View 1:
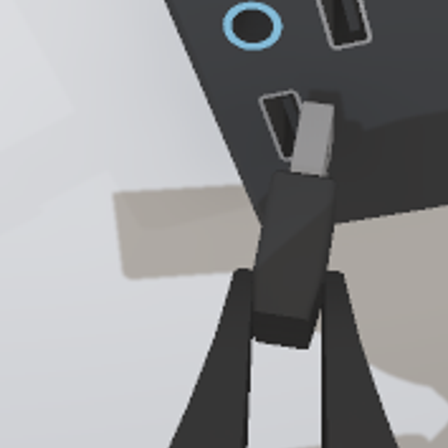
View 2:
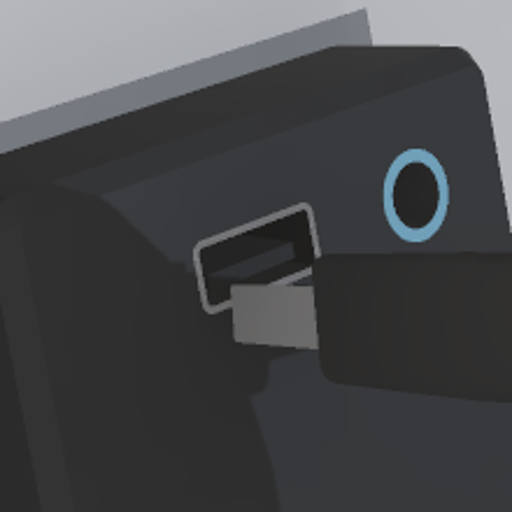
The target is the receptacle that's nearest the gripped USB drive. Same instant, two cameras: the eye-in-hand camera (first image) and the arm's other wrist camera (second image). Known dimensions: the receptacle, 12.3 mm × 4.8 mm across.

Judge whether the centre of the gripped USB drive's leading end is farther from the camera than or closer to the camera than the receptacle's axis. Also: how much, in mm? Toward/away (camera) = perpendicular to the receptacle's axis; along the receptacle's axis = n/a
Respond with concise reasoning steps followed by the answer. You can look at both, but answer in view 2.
View 2: leading end at x=302, y=314, receptacle at x=258, y=257
View 1: leading end at x=318, y=124, receptacle at x=288, y=126
Let g be the gap along the axis, d the offset away from view 2's camera, and s the offset downward in view 2
s ≈ 3.9 mm
In view 2 it looks 3.5 mm out along the axis: 0.76 g + 0.65 d - 0.01 s = 3.5
In view 1 it looks -0.4 mm out along the axis: 0.67 g - 0.74 d + 0.1 s = -0.4
Solving: g = 2.1 mm, d = 3.0 mm
So: Farther, 3.0 mm
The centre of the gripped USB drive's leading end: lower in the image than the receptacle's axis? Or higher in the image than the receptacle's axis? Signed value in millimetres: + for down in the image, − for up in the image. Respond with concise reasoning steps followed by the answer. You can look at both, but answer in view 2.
Leading end at x=302, y=314, receptacle at x=258, y=257
Gap along the axis ≈ 2.1 mm
Pushed straight in, it lands at x=279, y=309
Its miss has a component of 47.8 px down in the image
Scale that way ≈ 12.35 px/mm
Offset = 47.8 / 12.35 = 3.9 mm
So: 3.9
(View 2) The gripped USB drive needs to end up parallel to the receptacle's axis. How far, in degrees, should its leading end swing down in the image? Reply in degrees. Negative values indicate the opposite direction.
-6
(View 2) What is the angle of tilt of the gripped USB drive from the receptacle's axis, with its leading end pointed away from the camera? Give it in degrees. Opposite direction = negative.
18
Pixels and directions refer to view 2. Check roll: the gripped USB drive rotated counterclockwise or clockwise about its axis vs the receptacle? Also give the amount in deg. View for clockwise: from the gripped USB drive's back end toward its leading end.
Clockwise, 16°
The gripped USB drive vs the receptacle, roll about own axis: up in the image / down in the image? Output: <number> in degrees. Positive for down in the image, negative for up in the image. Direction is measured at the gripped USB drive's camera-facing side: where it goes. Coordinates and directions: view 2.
-16
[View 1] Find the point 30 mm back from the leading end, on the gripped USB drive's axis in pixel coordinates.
x=283, y=315
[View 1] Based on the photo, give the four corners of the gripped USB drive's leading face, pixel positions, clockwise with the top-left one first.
x=302, y=100, x=334, y=104, x=332, y=146, x=302, y=142
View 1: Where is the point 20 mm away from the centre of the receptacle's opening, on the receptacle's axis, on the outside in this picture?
x=286, y=224
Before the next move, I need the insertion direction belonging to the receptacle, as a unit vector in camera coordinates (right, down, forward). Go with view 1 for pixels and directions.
[0.02, -0.71, 0.71]
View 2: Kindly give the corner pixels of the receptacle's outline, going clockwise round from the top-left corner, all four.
x=197, y=249, x=306, y=207, x=316, y=264, x=208, y=308
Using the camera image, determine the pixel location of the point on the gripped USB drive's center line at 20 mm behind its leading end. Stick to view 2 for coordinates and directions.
x=490, y=323
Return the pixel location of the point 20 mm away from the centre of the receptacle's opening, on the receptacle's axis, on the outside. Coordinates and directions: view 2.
x=509, y=299
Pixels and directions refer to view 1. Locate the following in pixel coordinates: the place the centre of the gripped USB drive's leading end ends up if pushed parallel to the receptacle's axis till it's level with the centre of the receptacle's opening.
x=317, y=114
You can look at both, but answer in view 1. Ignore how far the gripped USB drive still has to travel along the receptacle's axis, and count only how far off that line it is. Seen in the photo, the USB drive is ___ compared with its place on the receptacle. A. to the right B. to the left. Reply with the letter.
A
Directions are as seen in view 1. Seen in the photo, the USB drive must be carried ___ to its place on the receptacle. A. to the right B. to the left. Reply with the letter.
B
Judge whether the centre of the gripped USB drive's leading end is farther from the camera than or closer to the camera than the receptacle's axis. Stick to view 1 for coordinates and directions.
Closer
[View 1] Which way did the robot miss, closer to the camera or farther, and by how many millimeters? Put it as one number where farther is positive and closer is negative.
-2.4 mm
